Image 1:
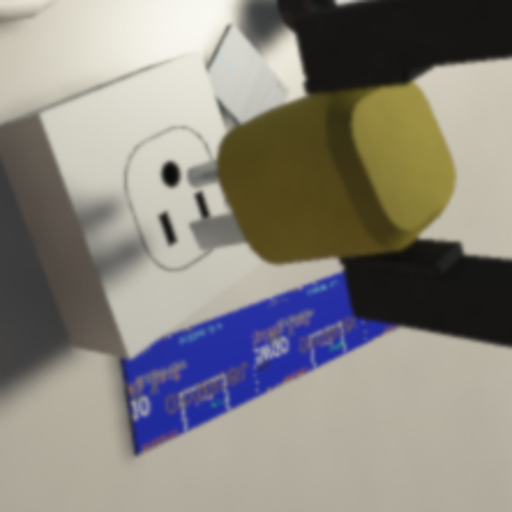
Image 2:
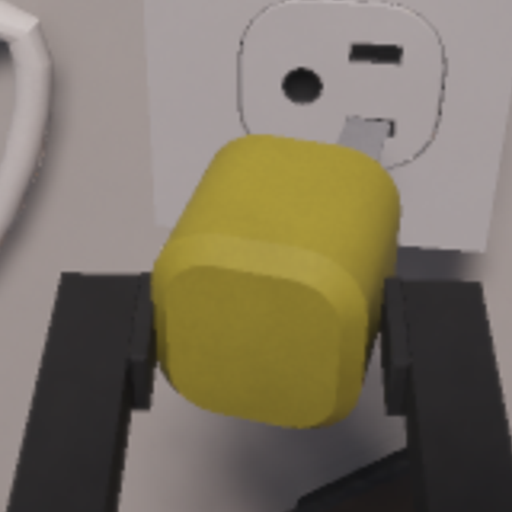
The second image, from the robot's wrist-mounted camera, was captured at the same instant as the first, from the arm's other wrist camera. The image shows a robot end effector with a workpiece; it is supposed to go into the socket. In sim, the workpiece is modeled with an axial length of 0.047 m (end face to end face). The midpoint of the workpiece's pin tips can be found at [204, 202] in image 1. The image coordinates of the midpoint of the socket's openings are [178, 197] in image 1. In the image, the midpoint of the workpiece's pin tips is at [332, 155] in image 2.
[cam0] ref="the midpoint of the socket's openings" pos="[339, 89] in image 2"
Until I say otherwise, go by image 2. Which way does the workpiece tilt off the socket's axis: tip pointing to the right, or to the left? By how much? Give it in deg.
Right, 8°
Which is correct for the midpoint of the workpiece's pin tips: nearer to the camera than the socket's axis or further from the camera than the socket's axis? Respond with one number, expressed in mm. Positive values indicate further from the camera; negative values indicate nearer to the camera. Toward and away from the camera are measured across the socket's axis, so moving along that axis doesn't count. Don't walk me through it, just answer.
4.6
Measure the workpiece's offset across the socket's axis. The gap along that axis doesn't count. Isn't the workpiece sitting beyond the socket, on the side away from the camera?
Yes
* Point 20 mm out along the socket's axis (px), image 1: [246, 192]
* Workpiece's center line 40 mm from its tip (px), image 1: [370, 160]
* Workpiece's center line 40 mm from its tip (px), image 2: [264, 317]
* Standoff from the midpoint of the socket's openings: 12.0 mm
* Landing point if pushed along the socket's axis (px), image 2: [338, 114]
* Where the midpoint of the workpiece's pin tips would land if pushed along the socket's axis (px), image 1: [166, 205]
